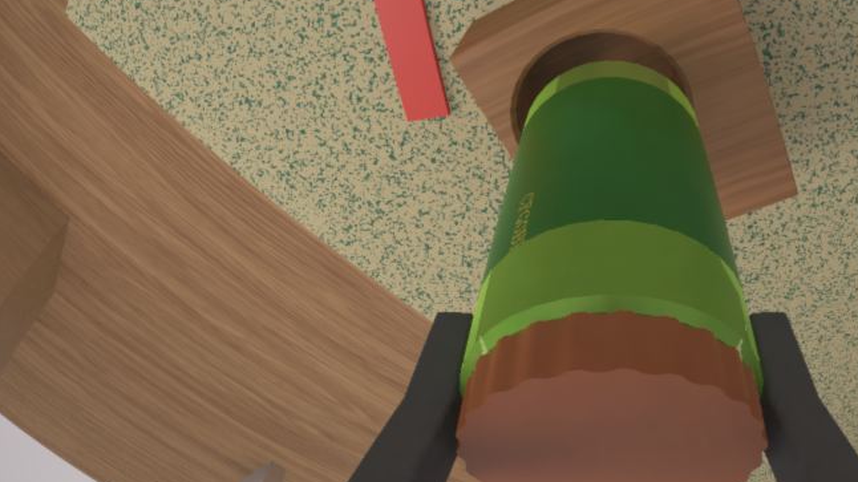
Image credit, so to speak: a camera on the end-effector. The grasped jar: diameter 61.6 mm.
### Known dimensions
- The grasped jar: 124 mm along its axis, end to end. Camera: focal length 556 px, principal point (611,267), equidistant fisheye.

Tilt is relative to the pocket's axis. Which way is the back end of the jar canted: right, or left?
It's canted left.
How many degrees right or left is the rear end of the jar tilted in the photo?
2° left.
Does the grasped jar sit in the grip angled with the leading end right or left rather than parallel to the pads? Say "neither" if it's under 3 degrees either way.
neither
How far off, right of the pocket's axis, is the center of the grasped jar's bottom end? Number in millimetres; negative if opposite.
+2.7
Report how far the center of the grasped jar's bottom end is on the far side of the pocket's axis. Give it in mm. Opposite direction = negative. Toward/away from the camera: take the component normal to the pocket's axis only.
+4.8
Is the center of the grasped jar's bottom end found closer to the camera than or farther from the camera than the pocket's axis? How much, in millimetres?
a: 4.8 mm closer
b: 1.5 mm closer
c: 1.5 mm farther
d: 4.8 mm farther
d
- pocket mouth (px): (602,116)
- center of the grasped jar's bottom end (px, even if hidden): (611,140)
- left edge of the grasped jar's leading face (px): (531,145)
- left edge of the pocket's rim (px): (516,123)
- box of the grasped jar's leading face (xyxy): [530, 64, 692, 206]
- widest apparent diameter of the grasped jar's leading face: 162 px
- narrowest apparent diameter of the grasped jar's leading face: 141 px
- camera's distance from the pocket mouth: 20.5 cm
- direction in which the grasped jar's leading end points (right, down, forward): [0.00, -0.66, 0.75]
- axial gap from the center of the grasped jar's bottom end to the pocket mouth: 9.7 mm
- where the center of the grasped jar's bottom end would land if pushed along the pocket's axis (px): (610,127)
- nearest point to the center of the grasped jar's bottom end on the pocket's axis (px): (603,128)
